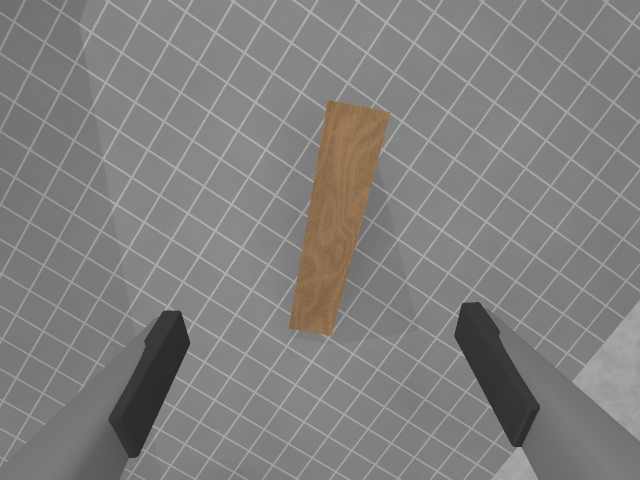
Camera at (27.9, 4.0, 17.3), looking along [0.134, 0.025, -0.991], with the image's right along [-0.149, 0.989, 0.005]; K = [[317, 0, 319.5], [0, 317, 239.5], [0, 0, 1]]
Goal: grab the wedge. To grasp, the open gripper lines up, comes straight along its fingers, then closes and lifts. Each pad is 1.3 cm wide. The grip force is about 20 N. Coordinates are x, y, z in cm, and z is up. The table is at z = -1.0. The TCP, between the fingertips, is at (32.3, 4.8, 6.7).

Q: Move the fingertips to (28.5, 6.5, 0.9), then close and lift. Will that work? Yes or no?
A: Yes

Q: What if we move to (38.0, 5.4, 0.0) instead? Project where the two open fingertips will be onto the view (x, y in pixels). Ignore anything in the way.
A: (235, 374) and (398, 369)

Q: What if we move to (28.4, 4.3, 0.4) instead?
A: (233, 208) and (412, 203)
